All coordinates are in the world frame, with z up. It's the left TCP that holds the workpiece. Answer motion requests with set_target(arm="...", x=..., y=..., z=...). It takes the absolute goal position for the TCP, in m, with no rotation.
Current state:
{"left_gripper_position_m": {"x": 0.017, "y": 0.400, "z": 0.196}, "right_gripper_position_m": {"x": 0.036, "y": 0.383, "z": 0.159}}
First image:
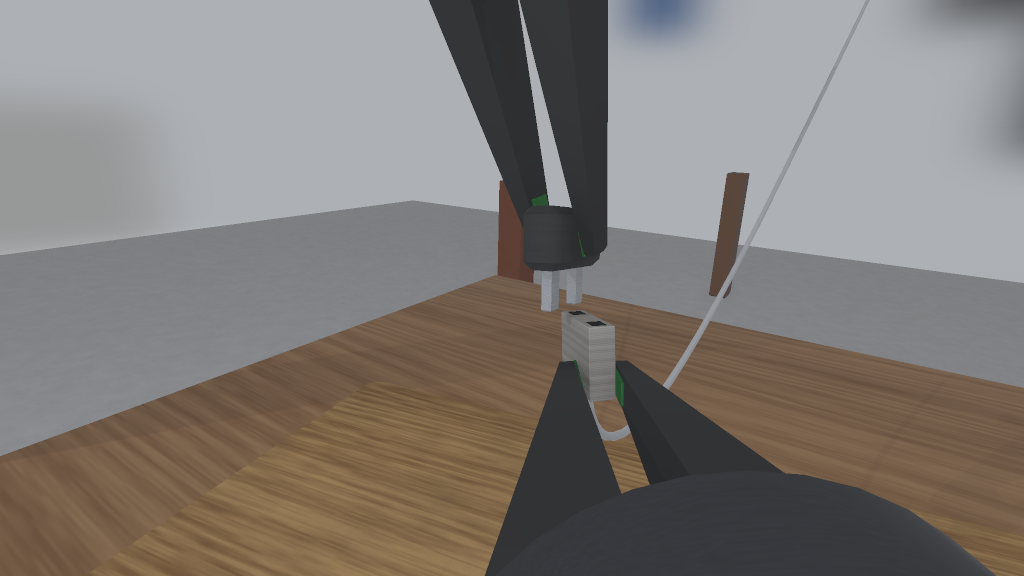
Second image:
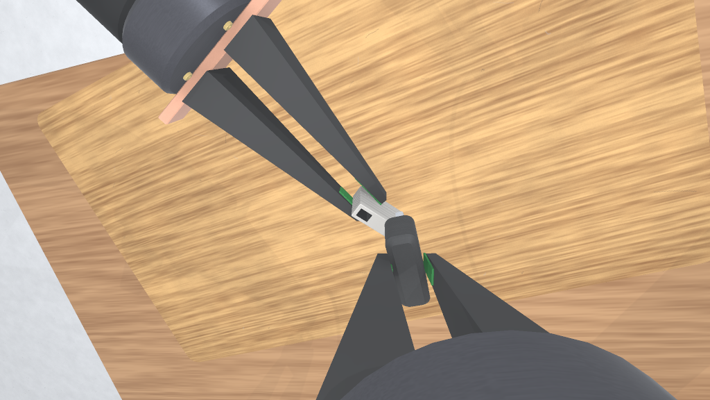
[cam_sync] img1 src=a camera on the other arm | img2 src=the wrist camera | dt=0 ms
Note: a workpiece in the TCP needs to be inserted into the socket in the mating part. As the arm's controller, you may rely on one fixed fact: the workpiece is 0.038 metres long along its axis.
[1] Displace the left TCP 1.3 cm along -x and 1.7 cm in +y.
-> set_target(arm="left", x=0.004, y=0.417, z=0.196)
